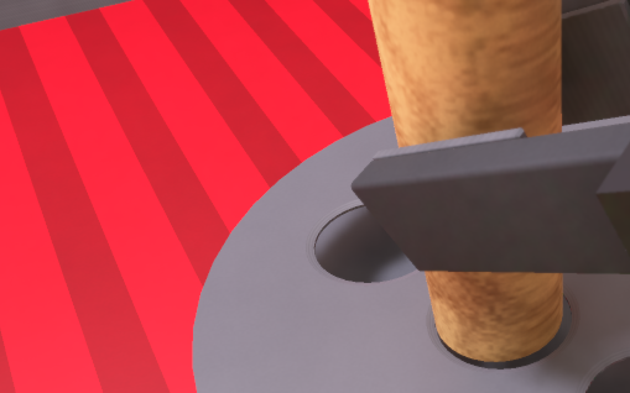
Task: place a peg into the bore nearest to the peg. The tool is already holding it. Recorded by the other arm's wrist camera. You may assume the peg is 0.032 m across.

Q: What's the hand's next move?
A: Move the peg 1.1 mm right. Then guide it straight in.
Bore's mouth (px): [503, 314]
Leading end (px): [499, 313]
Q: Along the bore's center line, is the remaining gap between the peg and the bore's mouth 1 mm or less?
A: Yes
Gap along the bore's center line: 0.2 mm
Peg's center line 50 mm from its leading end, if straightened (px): [480, 137]
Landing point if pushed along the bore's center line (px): [499, 314]
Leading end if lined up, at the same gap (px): [503, 313]
